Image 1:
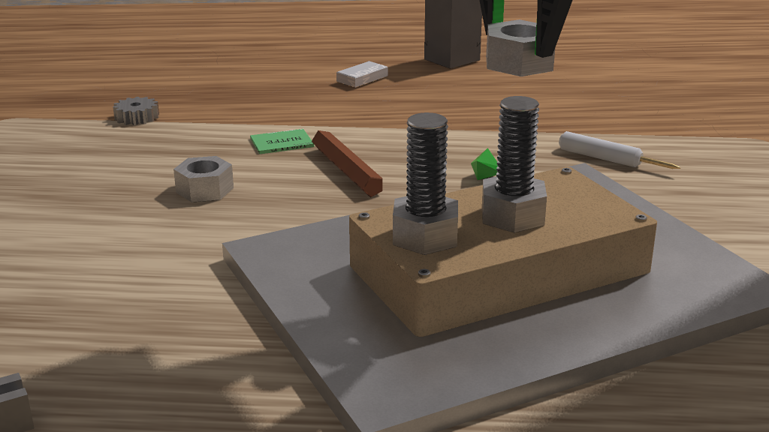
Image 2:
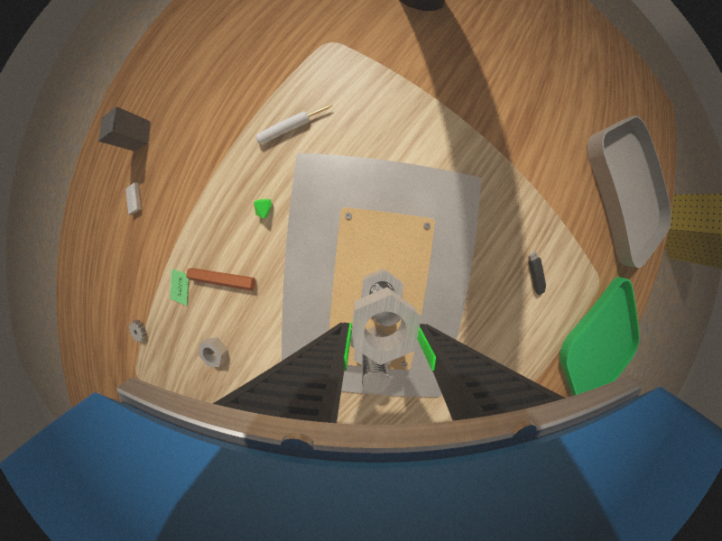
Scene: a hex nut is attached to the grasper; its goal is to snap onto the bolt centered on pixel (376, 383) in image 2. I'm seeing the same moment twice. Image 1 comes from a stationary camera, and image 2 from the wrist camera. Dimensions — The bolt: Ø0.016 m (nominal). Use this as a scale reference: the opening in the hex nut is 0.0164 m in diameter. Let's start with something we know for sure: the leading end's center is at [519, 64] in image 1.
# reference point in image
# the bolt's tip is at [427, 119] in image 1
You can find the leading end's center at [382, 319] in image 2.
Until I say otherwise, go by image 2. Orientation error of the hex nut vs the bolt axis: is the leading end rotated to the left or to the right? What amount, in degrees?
Left, 1°
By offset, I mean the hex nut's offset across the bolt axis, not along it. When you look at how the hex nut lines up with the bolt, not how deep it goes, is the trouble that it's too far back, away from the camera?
No
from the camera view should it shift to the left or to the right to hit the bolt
to the left
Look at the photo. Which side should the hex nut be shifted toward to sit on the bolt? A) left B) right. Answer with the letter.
A
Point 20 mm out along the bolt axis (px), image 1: [428, 69]
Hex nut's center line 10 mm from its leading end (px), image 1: [520, 39]
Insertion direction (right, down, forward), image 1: [0.00, 0.89, 0.45]
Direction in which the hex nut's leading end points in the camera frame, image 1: [-0.01, 0.88, 0.47]
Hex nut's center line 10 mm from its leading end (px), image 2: [384, 328]
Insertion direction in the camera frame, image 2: [0.01, -0.15, 0.99]
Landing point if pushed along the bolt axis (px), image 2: [380, 309]
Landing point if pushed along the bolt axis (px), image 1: [516, 99]
